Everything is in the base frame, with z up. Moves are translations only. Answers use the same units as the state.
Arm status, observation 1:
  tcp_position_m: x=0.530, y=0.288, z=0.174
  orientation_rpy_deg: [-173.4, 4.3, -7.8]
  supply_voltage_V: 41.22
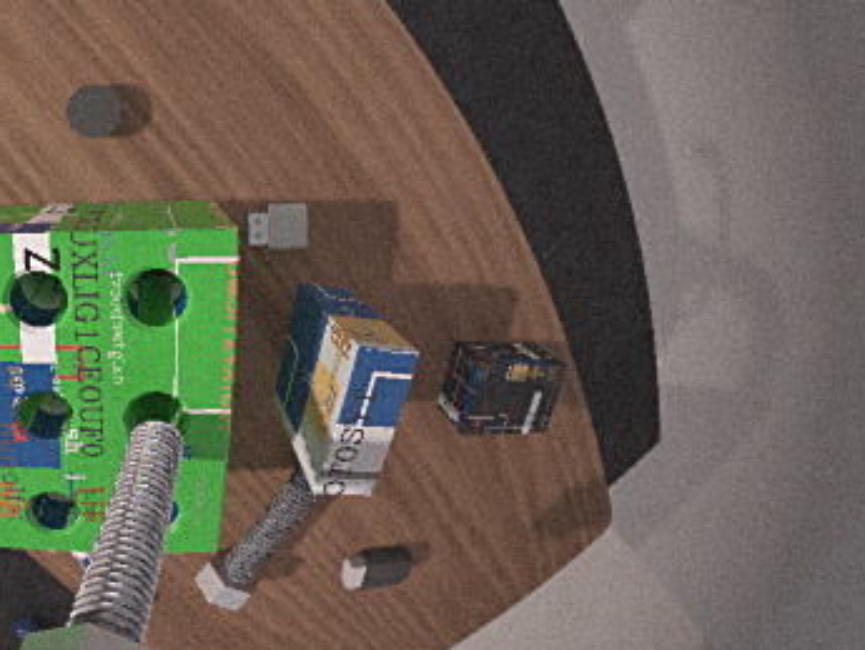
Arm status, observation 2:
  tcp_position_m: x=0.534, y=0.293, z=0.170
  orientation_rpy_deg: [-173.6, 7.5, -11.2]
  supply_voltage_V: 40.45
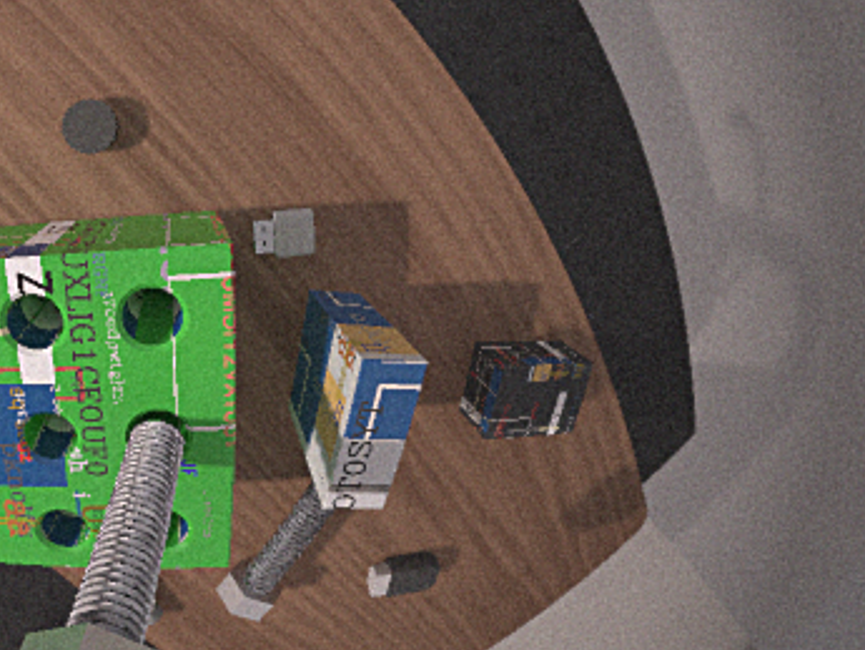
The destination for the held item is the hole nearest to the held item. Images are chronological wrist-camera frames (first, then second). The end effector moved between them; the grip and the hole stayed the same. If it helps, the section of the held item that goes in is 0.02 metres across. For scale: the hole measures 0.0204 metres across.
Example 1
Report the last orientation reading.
[-173.6, 7.5, -11.2]
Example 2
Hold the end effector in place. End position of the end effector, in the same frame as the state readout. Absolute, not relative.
x=0.534, y=0.293, z=0.170
